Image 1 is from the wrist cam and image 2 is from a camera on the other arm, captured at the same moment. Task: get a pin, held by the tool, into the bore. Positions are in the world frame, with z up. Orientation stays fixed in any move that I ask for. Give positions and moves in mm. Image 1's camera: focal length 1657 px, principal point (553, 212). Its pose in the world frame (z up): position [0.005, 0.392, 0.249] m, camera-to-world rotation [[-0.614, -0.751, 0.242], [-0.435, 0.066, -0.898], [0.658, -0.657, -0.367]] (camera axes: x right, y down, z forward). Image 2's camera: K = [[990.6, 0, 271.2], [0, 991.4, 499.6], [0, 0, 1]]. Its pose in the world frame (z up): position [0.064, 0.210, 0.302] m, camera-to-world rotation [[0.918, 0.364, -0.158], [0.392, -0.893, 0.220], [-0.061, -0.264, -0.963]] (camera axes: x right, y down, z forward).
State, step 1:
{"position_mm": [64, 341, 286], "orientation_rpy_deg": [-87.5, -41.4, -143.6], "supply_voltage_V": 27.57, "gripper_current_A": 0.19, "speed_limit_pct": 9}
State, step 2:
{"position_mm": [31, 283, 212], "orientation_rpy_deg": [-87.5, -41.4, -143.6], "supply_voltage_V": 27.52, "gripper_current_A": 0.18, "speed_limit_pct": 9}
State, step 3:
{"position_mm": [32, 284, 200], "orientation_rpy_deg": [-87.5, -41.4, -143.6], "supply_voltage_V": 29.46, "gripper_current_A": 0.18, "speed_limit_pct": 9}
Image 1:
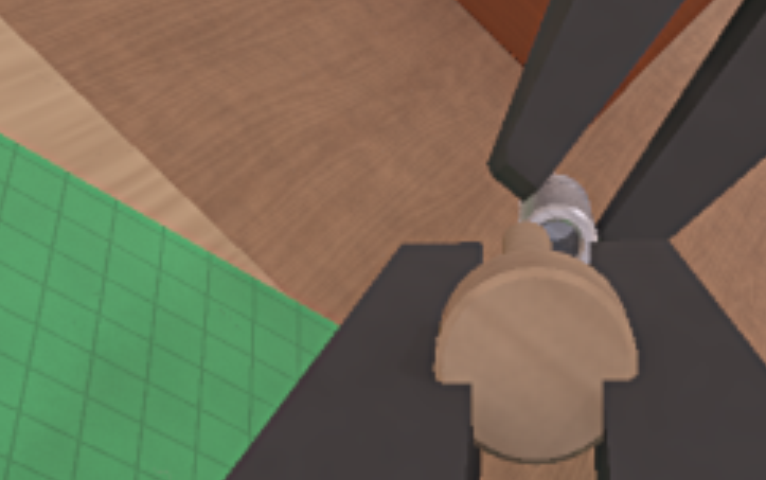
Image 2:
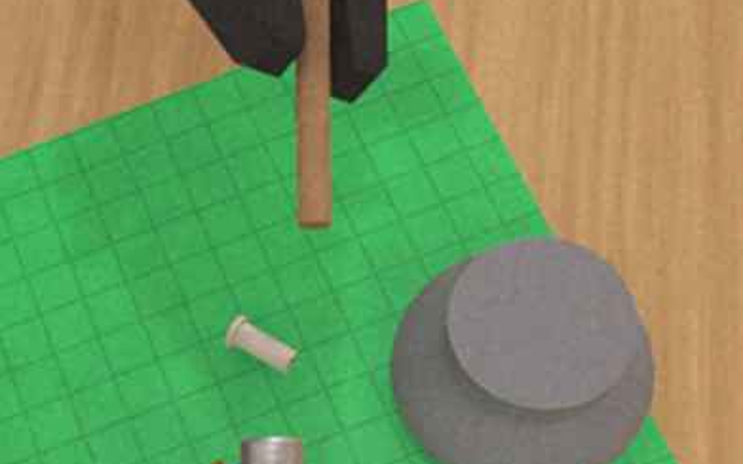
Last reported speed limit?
9%
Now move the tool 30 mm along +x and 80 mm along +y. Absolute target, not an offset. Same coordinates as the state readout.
[62, 364, 200]
